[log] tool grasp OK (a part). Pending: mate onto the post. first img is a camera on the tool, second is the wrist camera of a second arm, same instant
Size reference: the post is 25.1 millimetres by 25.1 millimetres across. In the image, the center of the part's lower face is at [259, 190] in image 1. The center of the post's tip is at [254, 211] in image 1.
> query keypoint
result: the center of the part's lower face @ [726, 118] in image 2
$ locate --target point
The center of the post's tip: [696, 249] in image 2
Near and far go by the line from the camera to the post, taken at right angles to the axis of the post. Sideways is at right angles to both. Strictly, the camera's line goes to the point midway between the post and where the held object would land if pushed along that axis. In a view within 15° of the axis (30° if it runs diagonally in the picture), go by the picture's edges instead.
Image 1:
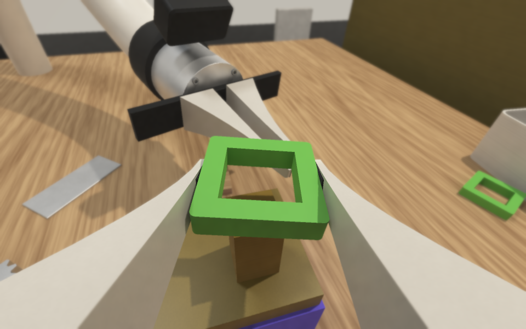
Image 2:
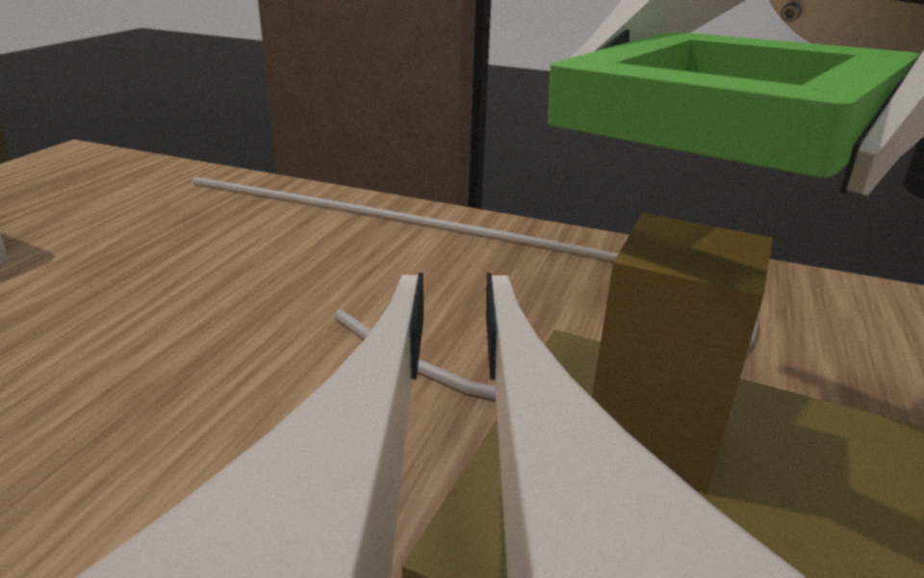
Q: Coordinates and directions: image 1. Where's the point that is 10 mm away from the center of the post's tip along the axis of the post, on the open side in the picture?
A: [254, 198]
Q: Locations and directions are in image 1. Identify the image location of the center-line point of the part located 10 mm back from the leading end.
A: [260, 172]
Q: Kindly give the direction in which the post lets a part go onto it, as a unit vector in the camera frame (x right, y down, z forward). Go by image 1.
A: [-0.03, 0.76, 0.65]
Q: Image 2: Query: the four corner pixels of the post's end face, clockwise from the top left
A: [642, 212], [772, 237], [763, 295], [613, 262]
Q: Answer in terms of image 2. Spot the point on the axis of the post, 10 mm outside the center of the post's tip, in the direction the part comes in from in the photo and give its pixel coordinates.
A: [707, 198]
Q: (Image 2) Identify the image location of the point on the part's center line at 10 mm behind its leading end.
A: [737, 59]
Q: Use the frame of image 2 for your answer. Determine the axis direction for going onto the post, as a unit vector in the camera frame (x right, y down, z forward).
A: [-0.03, 0.87, 0.49]
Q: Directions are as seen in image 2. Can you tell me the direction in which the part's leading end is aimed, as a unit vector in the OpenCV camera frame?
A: [0.02, 0.88, 0.48]
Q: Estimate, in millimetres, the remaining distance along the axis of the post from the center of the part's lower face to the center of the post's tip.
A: 23 mm
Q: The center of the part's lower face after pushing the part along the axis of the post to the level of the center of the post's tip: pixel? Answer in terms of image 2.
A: [700, 234]
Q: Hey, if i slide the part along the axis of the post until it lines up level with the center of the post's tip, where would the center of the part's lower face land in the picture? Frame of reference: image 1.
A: [257, 222]
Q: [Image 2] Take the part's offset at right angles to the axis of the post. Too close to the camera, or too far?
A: Too far.
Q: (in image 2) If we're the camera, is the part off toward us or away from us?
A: away from us
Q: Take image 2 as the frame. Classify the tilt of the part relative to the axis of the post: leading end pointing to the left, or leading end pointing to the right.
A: right
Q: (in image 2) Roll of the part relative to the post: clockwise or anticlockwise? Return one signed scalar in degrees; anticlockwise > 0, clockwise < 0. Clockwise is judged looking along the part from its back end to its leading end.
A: -16
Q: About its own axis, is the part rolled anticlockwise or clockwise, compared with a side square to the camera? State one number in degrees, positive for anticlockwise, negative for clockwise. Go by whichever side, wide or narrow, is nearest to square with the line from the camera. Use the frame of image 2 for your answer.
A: -19
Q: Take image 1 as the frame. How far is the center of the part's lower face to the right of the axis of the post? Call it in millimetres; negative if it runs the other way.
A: 2
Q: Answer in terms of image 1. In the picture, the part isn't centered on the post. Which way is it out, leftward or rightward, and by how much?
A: Rightward, 2 mm
